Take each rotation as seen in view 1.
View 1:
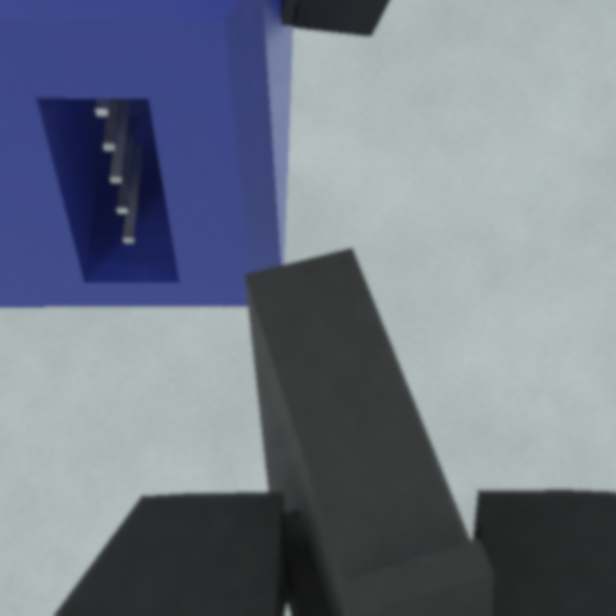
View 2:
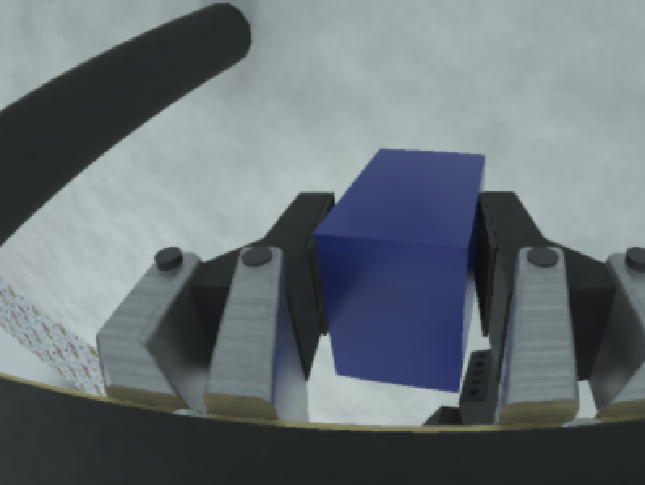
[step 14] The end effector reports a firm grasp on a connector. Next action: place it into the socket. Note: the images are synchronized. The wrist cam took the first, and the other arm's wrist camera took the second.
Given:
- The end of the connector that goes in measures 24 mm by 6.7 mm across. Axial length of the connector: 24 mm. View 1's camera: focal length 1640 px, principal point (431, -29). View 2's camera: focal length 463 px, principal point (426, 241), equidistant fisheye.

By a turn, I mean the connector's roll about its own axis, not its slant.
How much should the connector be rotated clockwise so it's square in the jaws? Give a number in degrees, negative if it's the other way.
2.1

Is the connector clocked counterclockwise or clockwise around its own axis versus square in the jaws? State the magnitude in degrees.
counterclockwise, 2.1°
